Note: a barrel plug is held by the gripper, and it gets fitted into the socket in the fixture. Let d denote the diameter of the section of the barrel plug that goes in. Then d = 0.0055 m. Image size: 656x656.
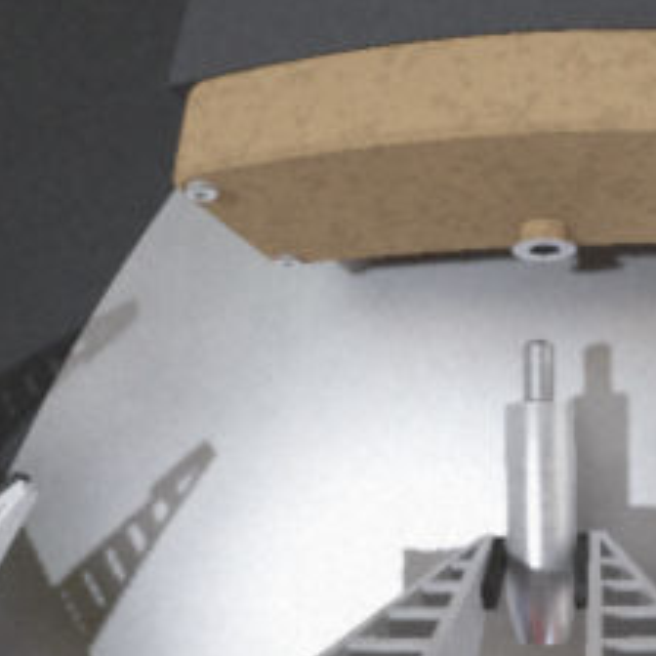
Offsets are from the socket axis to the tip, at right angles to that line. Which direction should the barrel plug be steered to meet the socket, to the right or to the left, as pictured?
It should be steered to the right.

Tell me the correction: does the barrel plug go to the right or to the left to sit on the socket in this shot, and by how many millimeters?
To the right, 1.2 millimeters

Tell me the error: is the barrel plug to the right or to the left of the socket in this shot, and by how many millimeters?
To the left, 1.2 millimeters
